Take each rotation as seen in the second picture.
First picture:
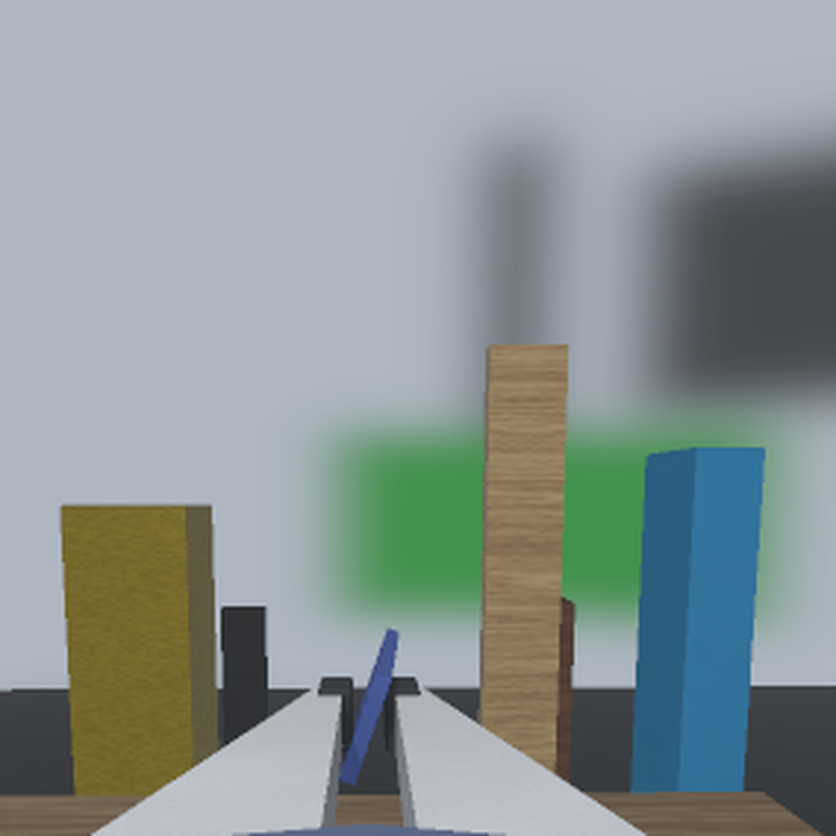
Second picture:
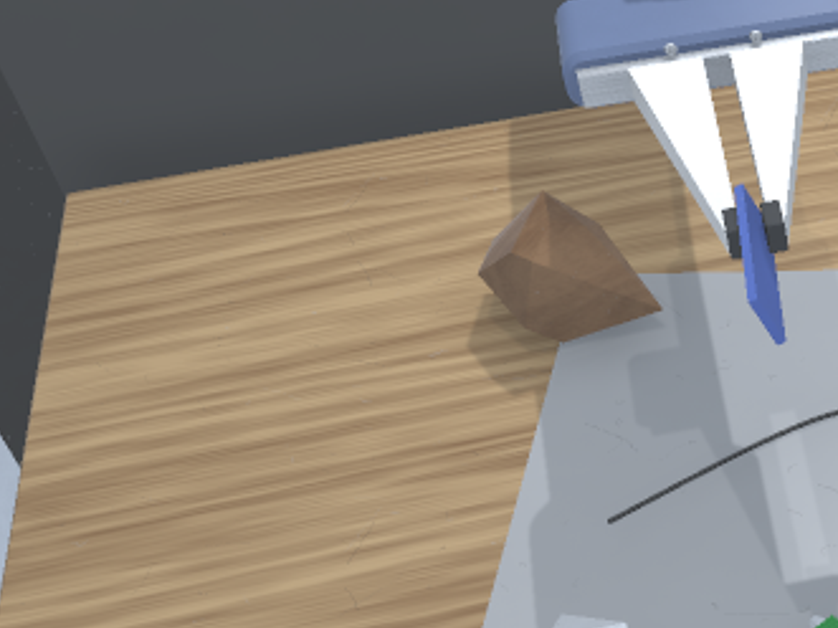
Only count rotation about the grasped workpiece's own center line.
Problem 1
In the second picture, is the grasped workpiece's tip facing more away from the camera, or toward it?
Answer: Toward
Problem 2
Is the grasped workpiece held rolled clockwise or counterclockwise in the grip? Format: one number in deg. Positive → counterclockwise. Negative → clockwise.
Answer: 19
